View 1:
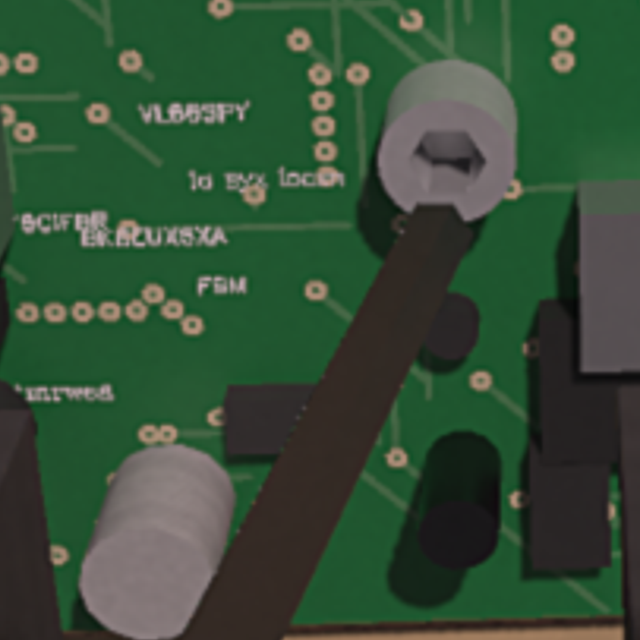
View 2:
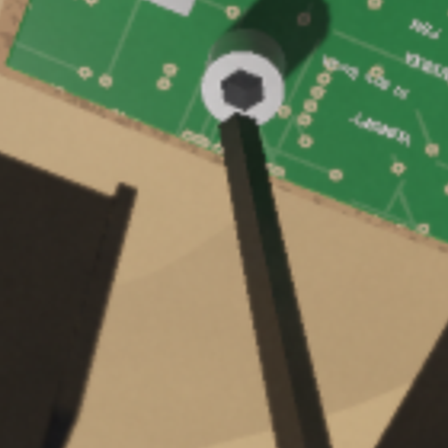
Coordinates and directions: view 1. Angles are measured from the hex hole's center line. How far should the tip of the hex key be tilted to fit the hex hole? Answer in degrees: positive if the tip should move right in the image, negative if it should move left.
-10.2°
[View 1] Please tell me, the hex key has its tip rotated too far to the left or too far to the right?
Too far to the right.
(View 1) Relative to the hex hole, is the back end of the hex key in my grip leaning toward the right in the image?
No
